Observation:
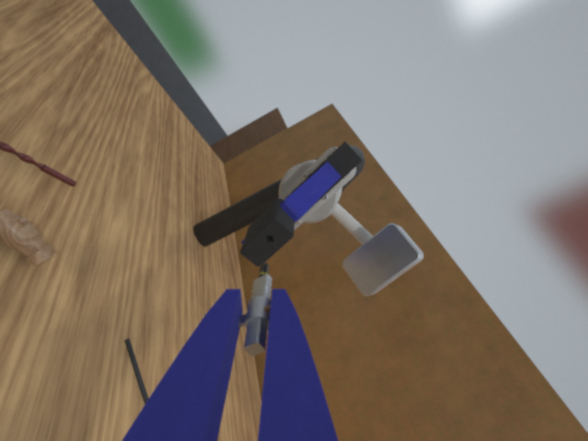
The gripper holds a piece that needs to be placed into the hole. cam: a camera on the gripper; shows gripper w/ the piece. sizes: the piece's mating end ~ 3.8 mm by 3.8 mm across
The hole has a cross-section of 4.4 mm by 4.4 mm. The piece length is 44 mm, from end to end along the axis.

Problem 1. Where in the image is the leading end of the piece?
(264, 265)
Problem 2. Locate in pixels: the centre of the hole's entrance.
(269, 239)
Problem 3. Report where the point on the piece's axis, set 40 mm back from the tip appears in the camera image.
(255, 340)
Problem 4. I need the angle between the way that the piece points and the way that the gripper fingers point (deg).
4°
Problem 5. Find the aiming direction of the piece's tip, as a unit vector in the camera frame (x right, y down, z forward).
[-0.01, -0.52, 0.86]
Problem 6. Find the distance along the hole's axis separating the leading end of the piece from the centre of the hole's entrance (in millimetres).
26 mm
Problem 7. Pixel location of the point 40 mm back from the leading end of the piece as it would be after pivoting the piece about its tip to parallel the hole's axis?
(251, 332)
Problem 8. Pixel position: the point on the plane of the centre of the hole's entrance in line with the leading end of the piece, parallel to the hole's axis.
(270, 237)
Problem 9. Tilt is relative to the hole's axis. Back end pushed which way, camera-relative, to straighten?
Toward the camera.
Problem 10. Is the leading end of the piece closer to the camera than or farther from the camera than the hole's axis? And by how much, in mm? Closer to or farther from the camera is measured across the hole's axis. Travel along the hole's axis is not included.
closer, 1 mm
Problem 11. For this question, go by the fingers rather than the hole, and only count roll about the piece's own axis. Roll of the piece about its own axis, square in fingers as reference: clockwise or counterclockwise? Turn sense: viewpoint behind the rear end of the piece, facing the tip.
counterclockwise
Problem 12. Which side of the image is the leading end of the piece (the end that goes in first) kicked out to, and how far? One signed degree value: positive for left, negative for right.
3°
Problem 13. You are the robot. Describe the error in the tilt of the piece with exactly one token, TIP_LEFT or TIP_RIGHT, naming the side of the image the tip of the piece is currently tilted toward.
TIP_LEFT
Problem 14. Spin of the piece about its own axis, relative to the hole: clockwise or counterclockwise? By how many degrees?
Can't tell exactly from this view: somewhere between 40° clockwise and 2° clockwise. A closer look or another angle would help.
